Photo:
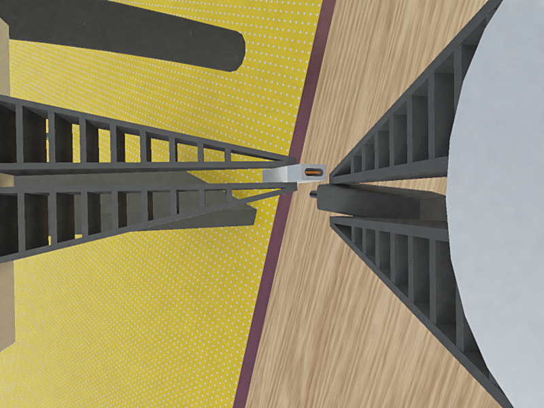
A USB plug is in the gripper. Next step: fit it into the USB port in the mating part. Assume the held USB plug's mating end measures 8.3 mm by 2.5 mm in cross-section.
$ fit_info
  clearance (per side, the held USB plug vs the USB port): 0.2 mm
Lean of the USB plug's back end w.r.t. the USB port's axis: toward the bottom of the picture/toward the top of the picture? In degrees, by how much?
8 degrees down
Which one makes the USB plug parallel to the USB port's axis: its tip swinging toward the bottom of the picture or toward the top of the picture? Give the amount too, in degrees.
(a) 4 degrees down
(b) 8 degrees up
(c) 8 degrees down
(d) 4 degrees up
c
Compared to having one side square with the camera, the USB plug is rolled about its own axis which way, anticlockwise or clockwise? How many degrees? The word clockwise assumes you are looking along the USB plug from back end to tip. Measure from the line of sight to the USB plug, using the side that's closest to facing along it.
10 degrees anticlockwise
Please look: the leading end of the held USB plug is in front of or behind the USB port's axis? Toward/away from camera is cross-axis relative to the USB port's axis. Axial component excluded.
in front
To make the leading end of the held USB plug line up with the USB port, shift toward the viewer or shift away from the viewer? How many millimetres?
5 mm away
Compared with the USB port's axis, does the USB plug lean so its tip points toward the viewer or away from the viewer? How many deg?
1 degree away
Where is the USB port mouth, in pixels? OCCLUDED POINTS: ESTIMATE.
(314, 172)
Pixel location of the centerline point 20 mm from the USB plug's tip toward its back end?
(361, 199)
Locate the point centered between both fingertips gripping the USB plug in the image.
(337, 200)
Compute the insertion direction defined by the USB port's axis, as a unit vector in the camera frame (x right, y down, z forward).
[-0.59, 0.03, 0.81]
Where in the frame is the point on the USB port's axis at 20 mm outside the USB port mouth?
(355, 167)
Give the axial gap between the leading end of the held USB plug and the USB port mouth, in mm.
7
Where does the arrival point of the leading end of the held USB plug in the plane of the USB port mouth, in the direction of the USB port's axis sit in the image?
(304, 194)
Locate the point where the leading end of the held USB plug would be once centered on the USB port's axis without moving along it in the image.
(327, 170)
